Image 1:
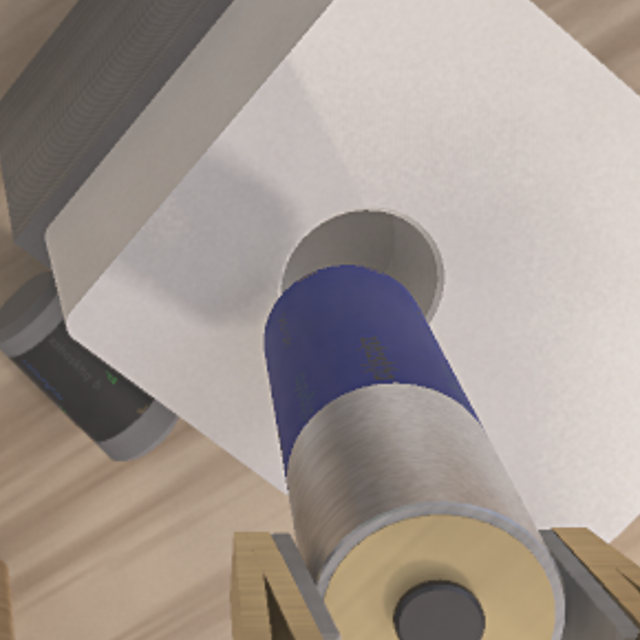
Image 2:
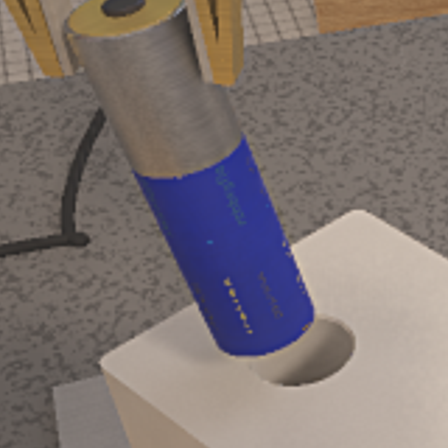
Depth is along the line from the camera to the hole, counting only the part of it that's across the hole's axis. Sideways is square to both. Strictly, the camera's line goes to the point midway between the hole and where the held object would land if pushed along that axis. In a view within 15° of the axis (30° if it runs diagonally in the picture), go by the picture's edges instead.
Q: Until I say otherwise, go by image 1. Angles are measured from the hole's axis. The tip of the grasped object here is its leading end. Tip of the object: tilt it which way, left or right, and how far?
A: 9.1° to the left
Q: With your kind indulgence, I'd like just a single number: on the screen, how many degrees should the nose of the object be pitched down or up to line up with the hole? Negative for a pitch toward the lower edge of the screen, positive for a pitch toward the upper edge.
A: +1.9°
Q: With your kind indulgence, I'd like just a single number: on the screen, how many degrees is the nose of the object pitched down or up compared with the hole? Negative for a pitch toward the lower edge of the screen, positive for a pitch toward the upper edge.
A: -1.9°
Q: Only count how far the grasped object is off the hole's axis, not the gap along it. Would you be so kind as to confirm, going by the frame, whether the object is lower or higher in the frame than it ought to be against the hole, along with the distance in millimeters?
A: Lower, 3.4 mm
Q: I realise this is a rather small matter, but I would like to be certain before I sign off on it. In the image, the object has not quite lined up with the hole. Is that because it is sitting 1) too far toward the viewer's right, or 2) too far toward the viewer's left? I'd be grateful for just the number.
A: 2
